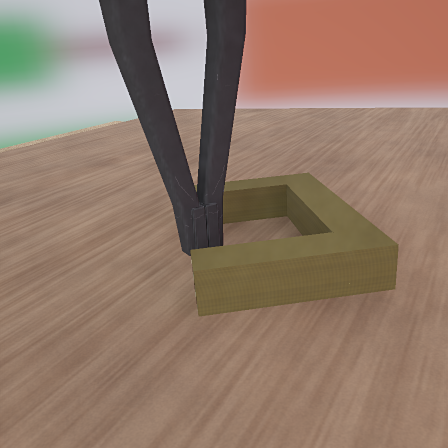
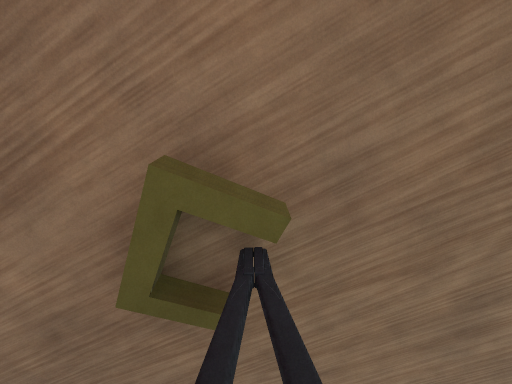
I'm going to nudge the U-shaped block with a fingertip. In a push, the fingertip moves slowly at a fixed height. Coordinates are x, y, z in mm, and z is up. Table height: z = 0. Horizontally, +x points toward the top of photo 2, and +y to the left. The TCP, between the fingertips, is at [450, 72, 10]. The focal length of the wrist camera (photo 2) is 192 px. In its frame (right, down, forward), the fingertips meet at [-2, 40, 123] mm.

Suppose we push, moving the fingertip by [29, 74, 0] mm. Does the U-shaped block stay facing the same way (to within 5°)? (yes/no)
no
